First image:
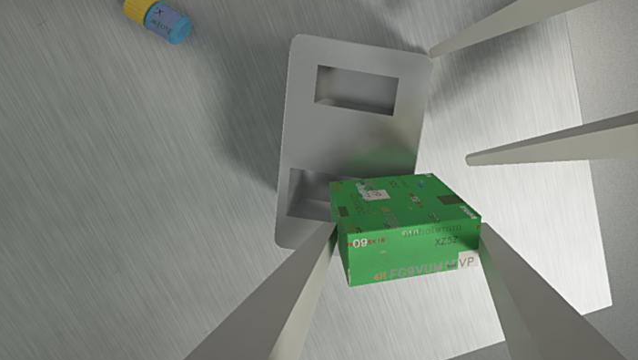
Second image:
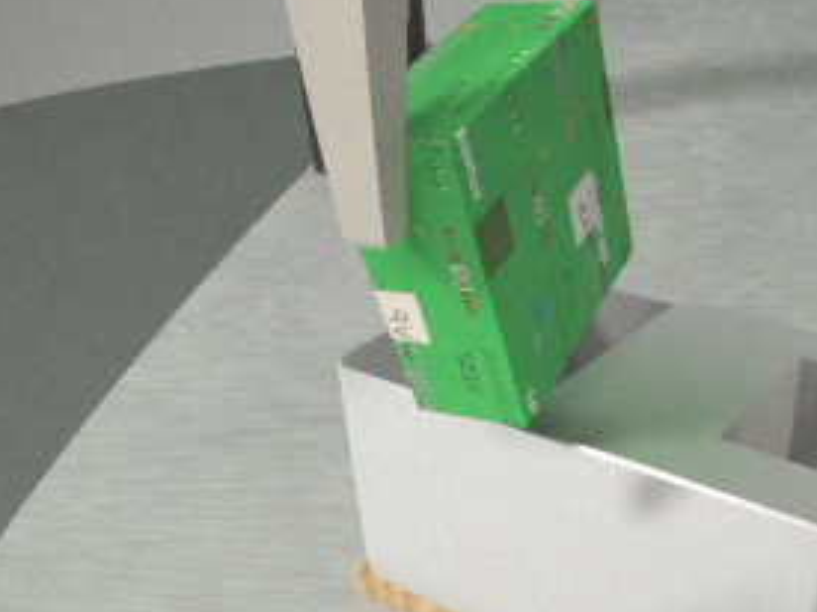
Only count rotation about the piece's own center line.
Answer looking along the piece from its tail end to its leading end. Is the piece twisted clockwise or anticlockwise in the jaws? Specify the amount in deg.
clockwise, 0.5 degrees
